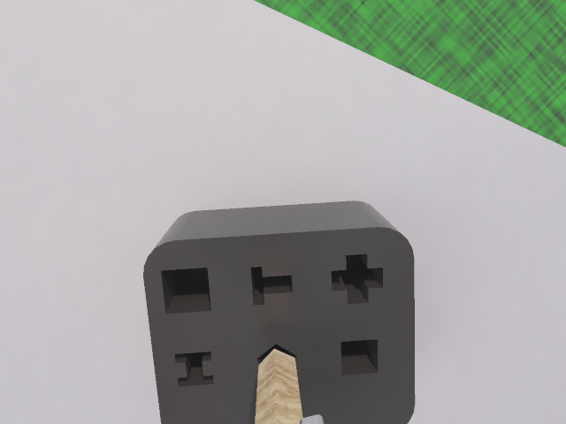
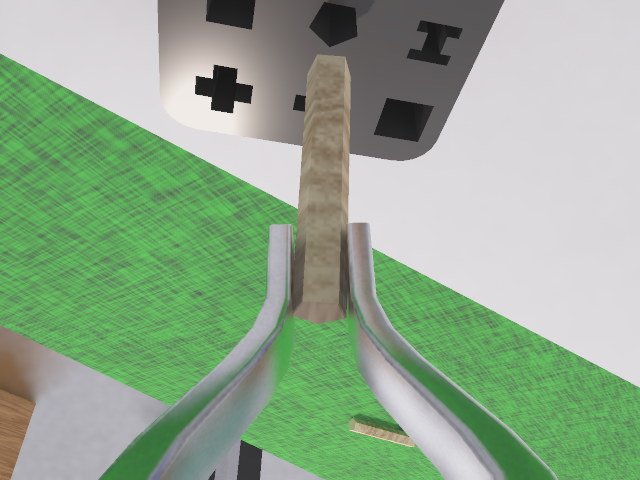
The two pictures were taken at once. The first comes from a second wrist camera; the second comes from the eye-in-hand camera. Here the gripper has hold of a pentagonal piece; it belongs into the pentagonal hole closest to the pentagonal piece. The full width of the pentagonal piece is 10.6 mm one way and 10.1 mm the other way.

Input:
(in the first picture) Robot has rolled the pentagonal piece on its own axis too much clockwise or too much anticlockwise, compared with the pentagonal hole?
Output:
anticlockwise
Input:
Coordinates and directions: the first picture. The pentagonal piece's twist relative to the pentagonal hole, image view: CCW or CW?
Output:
CCW
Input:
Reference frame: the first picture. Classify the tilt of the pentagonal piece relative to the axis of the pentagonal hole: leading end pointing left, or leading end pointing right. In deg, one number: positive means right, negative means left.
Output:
0
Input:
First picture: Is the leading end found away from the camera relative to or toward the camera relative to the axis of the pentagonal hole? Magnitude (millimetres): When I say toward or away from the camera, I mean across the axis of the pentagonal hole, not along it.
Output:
Toward, 5.0 mm
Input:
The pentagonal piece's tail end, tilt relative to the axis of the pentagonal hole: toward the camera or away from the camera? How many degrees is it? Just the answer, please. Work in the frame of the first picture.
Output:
Toward, 8 degrees
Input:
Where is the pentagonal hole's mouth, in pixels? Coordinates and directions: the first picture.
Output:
(277, 363)
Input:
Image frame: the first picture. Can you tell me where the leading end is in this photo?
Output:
(277, 366)
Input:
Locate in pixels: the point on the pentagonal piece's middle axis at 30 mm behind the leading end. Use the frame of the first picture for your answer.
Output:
(279, 417)
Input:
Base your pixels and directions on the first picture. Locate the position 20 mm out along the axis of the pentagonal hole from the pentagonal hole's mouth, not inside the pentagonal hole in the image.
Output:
(279, 399)
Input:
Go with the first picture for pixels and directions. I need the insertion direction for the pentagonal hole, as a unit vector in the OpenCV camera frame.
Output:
[-0.04, -0.21, 0.98]
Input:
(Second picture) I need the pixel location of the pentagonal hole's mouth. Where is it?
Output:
(335, 24)
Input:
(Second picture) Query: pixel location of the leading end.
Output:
(329, 69)
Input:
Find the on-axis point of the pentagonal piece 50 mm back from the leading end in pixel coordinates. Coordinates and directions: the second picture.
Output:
(321, 250)
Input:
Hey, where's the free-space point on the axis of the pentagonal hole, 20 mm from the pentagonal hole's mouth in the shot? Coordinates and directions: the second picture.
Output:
(334, 74)
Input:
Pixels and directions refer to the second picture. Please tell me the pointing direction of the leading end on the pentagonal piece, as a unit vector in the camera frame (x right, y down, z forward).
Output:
[0.04, -0.86, 0.51]
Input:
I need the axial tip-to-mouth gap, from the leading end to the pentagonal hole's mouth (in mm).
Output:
11.3 mm
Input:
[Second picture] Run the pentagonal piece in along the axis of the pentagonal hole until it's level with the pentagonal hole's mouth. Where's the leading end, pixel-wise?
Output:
(330, 42)
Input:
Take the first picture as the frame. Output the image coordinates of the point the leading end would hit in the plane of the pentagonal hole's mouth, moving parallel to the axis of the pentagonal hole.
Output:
(276, 348)
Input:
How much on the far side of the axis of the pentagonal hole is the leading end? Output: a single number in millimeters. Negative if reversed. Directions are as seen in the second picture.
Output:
4.9
